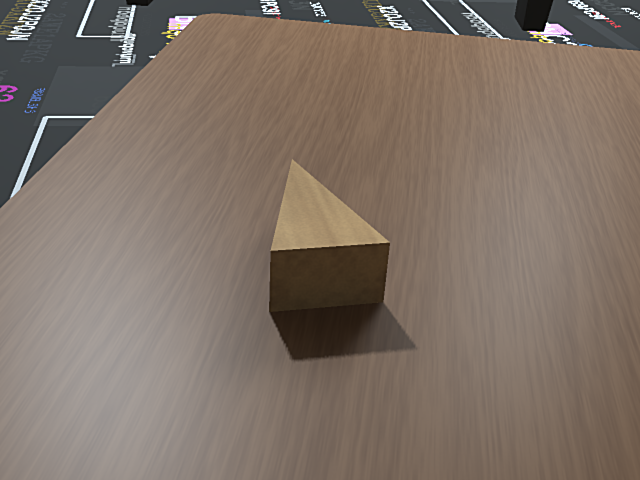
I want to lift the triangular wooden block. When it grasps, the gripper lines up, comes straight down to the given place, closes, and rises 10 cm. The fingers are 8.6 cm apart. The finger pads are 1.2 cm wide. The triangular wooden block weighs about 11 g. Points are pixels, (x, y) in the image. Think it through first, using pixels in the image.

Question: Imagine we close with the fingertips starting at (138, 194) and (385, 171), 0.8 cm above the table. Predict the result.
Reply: Way in: clear.
Between the pads: nothing. They close 0.3 cm to the side of it.
Answer: The fingers miss it, and close on air.
